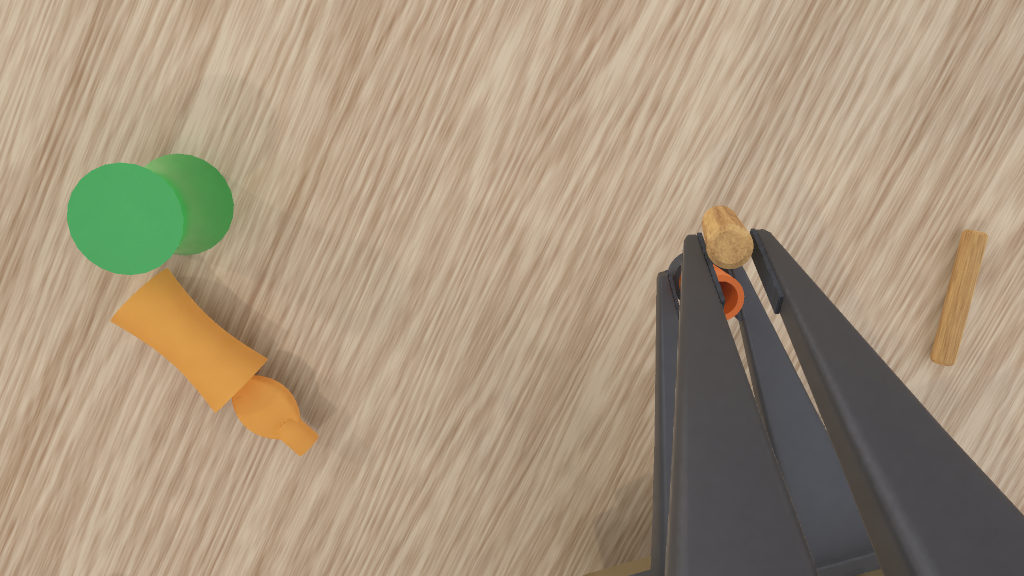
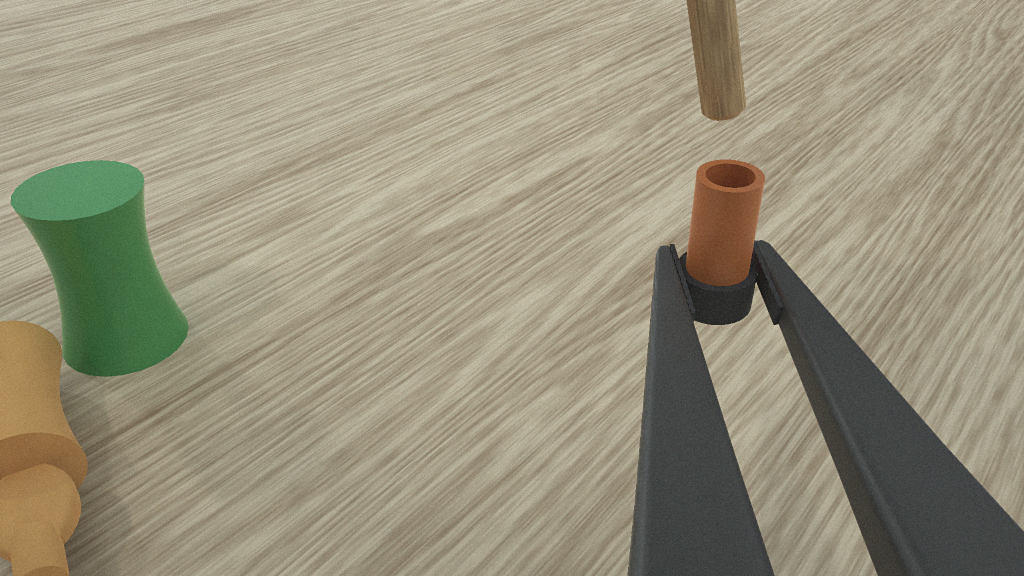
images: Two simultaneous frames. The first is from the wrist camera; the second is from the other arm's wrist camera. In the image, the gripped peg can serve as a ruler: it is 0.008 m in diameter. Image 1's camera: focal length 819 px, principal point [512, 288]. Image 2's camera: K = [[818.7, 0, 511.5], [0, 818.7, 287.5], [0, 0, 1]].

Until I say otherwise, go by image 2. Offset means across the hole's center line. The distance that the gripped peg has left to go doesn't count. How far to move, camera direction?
18.3 mm toward the camera.
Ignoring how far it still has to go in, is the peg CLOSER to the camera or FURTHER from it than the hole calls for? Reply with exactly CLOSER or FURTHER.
FURTHER
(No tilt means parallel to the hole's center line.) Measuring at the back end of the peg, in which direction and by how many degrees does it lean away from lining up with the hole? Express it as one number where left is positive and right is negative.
+13.3°
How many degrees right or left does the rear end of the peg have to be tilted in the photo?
13.3° right.
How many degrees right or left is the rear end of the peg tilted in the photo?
13.3° left.
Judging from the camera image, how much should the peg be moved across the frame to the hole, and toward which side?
2.5 mm toward the right
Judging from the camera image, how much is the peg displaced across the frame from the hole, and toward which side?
2.5 mm toward the left
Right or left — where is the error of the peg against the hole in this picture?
Left
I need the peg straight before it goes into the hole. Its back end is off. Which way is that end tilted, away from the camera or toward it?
Away from the camera.
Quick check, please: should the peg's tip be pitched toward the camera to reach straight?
No
